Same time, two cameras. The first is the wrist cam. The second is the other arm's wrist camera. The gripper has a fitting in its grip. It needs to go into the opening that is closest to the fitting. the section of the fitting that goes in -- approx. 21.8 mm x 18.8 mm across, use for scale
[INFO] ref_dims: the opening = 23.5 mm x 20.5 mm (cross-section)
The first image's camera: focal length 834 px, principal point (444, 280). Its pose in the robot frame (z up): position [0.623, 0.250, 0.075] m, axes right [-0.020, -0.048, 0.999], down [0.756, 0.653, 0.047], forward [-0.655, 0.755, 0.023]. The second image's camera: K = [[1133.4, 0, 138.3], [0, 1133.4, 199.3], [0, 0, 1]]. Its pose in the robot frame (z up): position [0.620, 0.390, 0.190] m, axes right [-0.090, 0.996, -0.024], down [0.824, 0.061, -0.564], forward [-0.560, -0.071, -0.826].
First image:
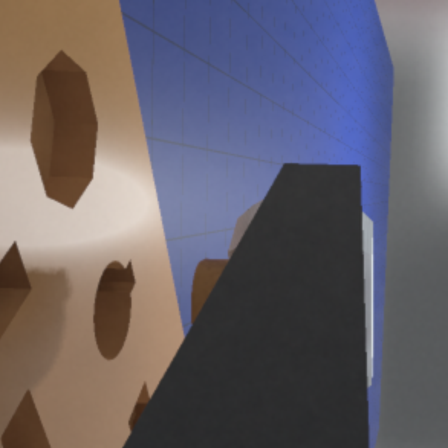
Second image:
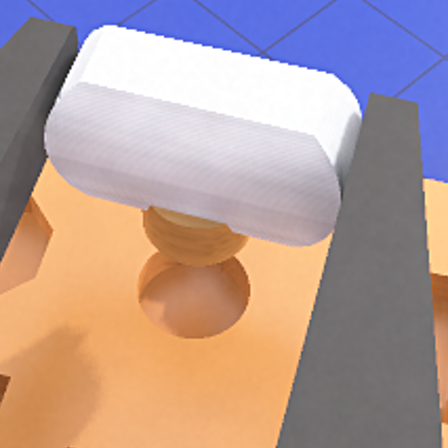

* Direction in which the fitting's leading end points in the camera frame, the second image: [0.01, 0.60, 0.80]
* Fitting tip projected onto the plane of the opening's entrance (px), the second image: (196, 273)
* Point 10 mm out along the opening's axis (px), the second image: (194, 259)
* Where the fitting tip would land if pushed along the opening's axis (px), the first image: (118, 299)
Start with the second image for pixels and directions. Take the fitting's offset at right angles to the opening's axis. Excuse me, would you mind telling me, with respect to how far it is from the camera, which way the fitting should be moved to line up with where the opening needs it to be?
Nearer the camera
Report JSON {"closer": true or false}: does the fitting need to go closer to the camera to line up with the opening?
{"closer": true}
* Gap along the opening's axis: 17.1 mm
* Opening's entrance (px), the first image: (113, 310)
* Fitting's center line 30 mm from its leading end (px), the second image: (205, 103)
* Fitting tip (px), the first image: (200, 303)
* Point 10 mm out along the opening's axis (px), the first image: (162, 312)
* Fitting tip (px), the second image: (197, 222)
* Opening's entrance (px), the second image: (193, 288)
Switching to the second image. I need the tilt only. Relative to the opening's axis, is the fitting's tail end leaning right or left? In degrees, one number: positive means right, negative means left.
+0.9
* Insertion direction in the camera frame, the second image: [0.02, 0.56, 0.83]
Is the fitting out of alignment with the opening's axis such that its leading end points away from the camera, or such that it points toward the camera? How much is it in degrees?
Toward, 2.9°
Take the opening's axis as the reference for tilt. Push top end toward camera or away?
toward
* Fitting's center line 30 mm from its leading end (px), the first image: (345, 305)
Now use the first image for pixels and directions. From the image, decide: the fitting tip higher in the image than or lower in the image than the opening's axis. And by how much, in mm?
Higher, 2.3 mm
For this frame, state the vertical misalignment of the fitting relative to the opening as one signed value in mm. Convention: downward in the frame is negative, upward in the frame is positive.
+2.3 mm
